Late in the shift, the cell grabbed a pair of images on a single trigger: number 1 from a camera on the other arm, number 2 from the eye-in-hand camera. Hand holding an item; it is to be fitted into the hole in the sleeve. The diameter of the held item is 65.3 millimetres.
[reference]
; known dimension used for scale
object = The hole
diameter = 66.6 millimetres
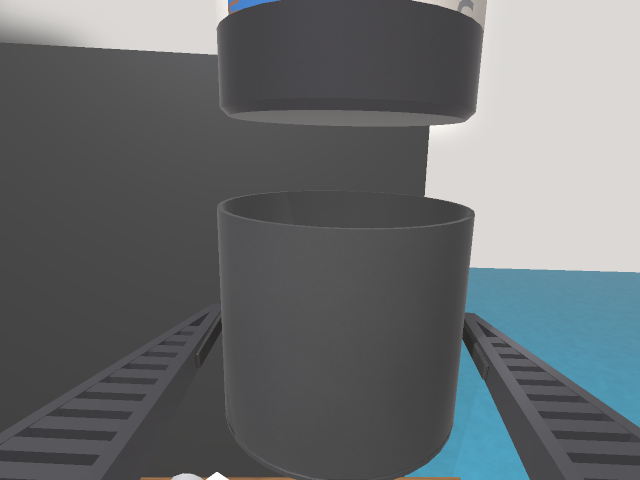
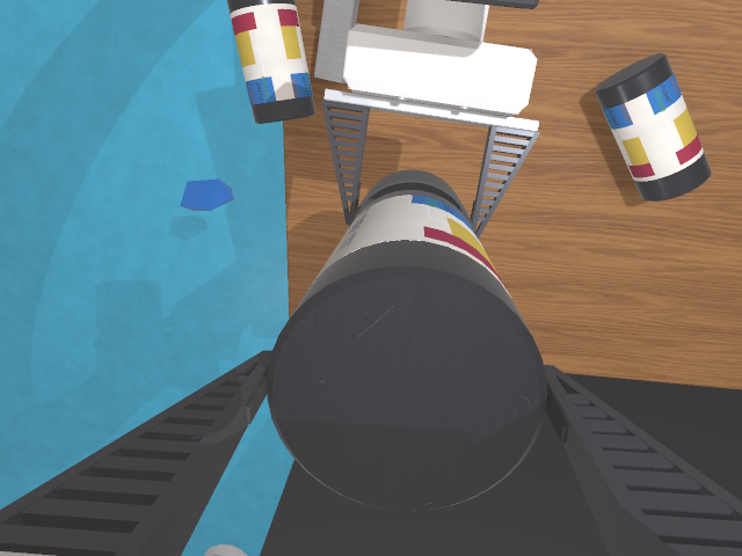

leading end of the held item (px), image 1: (346, 120)
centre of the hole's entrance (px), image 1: (344, 204)
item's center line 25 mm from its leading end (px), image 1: (349, 18)
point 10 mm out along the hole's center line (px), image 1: (345, 168)
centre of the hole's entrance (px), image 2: (410, 244)
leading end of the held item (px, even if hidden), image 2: (410, 255)
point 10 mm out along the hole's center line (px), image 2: (409, 249)
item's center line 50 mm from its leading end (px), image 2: (408, 289)
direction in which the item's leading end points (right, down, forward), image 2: [0.07, -0.30, 0.95]
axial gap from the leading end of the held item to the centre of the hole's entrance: 22.6 mm
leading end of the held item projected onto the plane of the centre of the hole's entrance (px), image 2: (410, 244)
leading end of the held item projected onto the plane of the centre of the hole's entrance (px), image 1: (343, 204)

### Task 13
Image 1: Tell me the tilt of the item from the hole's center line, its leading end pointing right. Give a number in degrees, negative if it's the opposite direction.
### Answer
0
